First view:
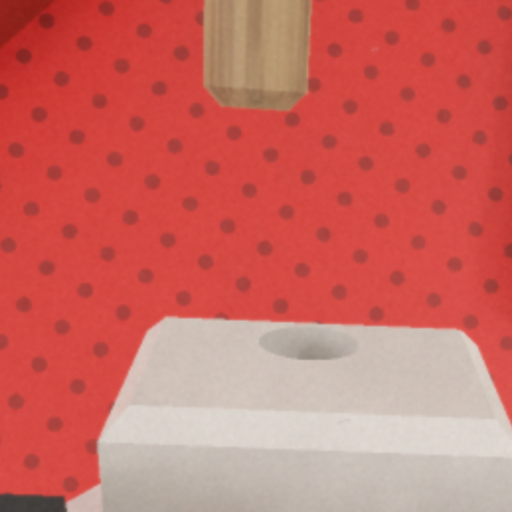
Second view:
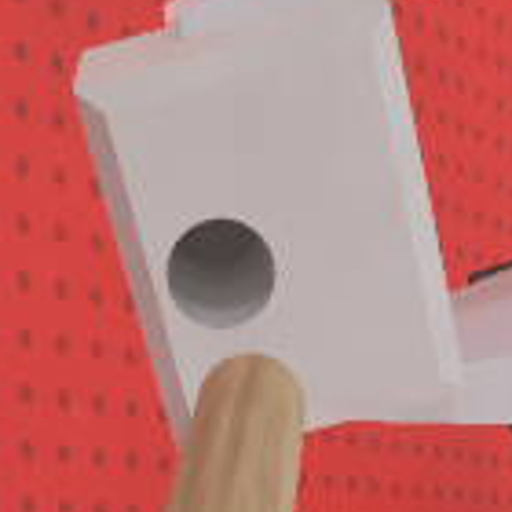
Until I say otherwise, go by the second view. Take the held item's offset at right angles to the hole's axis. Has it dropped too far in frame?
Yes
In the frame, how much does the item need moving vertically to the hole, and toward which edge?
5.2 mm, toward the top edge
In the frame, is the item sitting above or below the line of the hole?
Below
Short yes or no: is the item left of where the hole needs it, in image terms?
No
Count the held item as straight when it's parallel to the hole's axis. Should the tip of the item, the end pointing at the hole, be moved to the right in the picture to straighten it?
No
